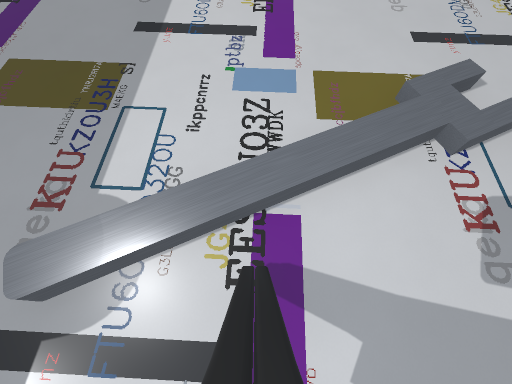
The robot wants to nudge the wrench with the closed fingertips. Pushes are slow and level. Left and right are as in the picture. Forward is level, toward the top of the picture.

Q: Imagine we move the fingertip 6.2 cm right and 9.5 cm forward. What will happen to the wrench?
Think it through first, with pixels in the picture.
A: The push goes from [254, 275] to [354, 117].
In the picture, it goes mostly up.
The center of mass is at [323, 157].
The push's line passes through the center of mass.
Pushing up, through the center of mass, slides it with almost no turn.
Answer: It slides along with almost no turn.
